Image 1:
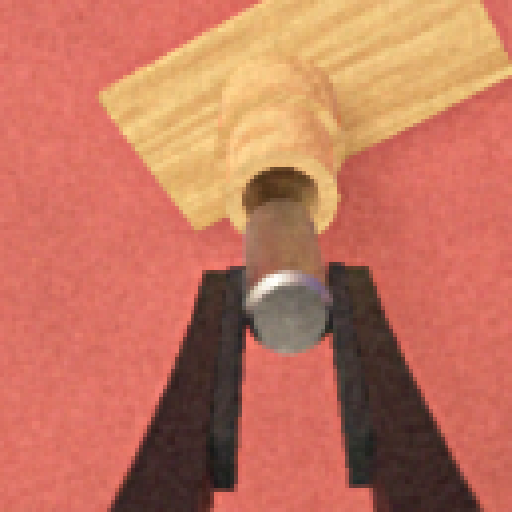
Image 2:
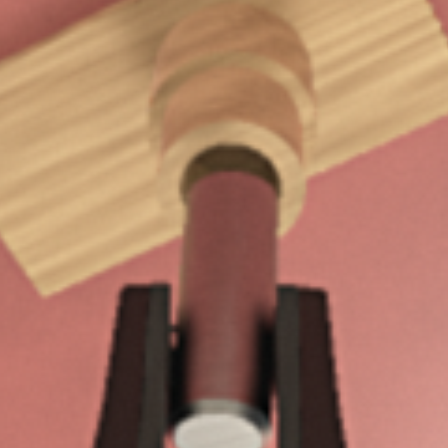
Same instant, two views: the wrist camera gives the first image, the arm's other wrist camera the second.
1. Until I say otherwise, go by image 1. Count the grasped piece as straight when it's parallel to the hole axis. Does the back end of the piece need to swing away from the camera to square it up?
Yes
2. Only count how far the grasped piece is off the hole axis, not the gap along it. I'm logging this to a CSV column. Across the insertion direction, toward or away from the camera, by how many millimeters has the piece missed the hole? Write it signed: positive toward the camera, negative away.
-2.0
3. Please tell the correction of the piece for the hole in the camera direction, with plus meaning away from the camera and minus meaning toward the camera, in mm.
-2.0 mm
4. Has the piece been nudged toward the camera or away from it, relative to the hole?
Away from it
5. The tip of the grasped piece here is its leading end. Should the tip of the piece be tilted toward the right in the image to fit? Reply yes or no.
yes
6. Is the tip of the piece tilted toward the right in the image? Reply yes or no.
no
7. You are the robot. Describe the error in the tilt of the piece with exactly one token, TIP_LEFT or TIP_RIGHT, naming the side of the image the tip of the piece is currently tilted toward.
TIP_LEFT
